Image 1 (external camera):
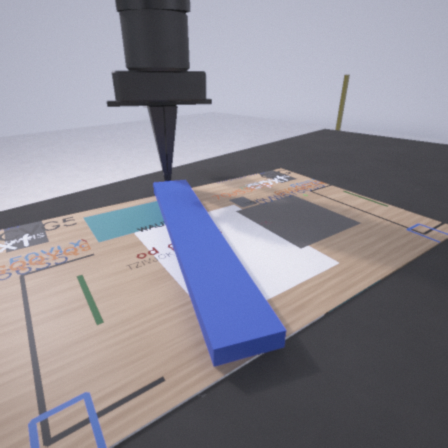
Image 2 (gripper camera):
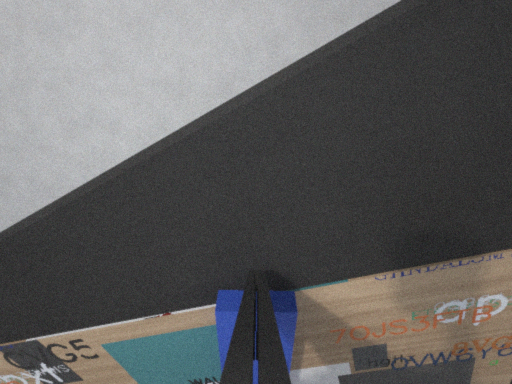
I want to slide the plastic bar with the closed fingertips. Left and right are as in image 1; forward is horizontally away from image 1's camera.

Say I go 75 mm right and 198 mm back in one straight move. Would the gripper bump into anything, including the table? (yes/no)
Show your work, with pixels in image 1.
Path of the gripper's tip: (167, 182) to (224, 270)
Height above the table: 5 mm to 5 mm
After 15 mm, a finger hits the plastic bar at (172, 181).
Answer: yes
